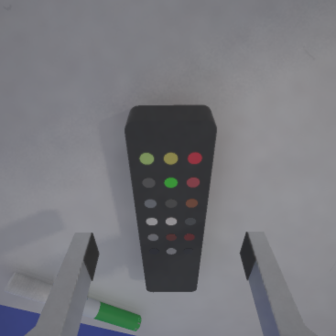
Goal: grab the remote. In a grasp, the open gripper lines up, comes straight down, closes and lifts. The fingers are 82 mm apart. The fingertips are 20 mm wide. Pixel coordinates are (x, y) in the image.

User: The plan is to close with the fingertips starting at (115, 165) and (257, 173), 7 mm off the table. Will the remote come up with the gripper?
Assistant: Yes.
